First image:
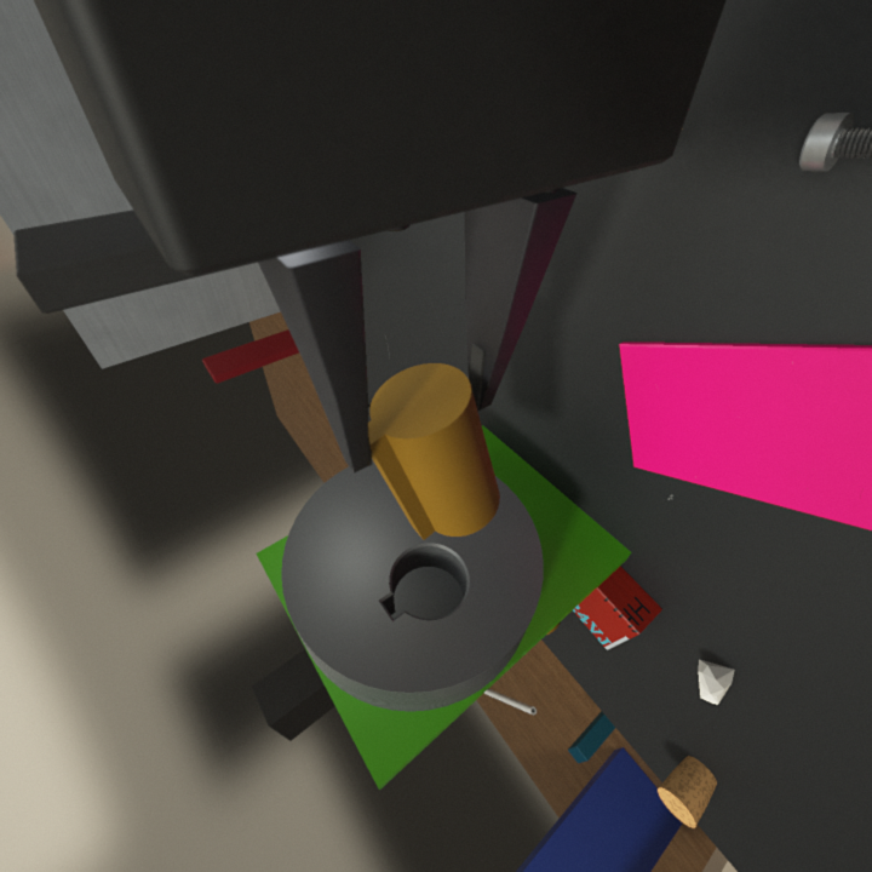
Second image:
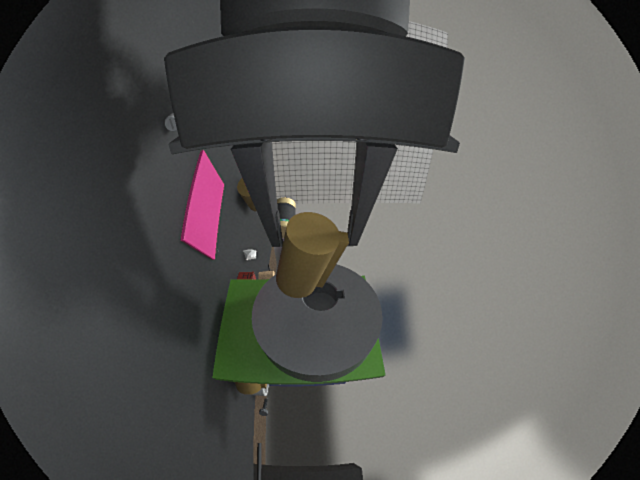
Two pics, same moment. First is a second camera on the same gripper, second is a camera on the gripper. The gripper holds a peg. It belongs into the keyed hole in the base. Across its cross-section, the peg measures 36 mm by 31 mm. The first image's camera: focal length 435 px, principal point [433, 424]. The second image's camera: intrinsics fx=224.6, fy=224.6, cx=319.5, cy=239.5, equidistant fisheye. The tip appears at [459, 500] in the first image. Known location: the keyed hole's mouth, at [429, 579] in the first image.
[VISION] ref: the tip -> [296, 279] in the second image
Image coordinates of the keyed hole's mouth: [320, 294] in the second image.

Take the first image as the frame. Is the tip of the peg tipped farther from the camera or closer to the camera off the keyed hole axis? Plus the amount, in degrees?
3° farther
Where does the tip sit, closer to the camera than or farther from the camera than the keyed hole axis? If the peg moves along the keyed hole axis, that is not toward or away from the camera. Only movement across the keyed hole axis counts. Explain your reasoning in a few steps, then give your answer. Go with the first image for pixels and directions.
The first image: tip at [459, 500], keyed hole at [429, 579]
The second image: tip at [296, 279], keyed hole at [320, 294]
Let g be the gap along the axis, d the offset away from the first image's camera, and s the offset to the right in the first image
s ≈ 9.6 mm
In the first image it looks 29.3 mm out along the axis: 0.43 g + 0.9 d - 0.05 s = 29.3
In the second image it looks 11.2 mm out along the axis: 0.54 g - 0.66 d + 0.52 s = 11.2
Solving: g = 32.8 mm, d = 17.4 mm
=> Farther
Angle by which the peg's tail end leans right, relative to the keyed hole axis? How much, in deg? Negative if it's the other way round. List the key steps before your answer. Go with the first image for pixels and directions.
Tip at [459, 500]
50 mm back along its center line: [425, 412]
If it were straight, that would be at [470, 404]
The difference has a component of 45.0 px left
At about 3.28 px/mm, that's 45.0 / 3.28 = 13.7 mm
Its tail end leans asin(13.7 / 50) = 16° that way, so its tip points right
=> -16
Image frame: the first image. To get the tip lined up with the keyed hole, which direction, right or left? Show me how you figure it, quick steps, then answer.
Tip at [459, 500], keyed hole at [429, 579]
Gap along the axis ≈ 32.7 mm
Pushed straight in, it lands at [454, 543]
Its miss has a component of 22.5 px right
Scale that way ≈ 2.35 px/mm
Offset = 22.5 / 2.35 = 9.6 mm
=> Left
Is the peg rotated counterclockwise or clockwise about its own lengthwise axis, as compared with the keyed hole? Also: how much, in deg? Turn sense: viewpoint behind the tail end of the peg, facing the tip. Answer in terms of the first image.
2° clockwise
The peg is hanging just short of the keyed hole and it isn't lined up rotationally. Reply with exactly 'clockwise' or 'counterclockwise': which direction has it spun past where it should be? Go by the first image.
clockwise
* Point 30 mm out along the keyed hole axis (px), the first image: [430, 541]
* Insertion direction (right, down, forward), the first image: [-0.02, 0.70, 0.71]
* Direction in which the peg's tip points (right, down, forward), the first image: [0.26, 0.66, 0.71]
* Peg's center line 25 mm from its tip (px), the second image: [302, 261]
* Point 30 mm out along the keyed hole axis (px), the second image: [320, 274]
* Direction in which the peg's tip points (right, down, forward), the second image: [-0.26, 0.61, 0.75]
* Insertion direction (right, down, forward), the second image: [-0.01, 0.73, 0.68]
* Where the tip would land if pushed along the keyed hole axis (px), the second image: [298, 301]
